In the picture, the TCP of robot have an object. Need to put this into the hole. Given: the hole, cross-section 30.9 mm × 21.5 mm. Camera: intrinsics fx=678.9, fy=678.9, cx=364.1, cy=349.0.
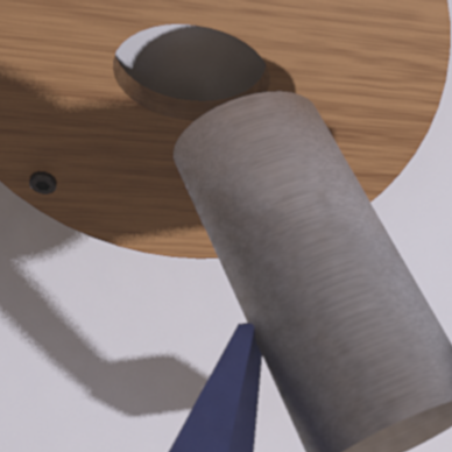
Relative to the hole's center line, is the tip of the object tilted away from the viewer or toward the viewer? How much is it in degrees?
Toward, 9°

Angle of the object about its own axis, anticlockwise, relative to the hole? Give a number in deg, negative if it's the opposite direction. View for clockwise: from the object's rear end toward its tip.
12

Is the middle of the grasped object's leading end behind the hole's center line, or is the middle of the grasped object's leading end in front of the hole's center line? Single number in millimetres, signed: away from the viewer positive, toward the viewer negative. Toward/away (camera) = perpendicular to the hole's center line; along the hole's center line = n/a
3.1

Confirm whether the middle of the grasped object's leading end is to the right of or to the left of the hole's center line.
Right

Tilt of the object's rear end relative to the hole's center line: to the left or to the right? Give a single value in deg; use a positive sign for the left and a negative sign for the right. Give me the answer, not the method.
-16

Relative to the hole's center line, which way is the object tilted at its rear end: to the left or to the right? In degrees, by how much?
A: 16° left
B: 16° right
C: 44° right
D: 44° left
B

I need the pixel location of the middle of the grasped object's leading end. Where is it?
(247, 137)

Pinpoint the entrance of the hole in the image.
(193, 76)

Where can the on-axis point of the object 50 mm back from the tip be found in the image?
(356, 348)

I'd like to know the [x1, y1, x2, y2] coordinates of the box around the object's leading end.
[173, 91, 316, 178]

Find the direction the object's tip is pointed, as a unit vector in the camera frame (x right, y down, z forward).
[-0.43, -0.83, 0.36]

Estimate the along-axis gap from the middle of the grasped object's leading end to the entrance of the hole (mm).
15.9 mm

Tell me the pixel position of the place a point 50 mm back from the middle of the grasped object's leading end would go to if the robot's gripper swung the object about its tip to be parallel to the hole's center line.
(274, 343)

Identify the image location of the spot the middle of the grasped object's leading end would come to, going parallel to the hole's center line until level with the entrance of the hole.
(241, 88)
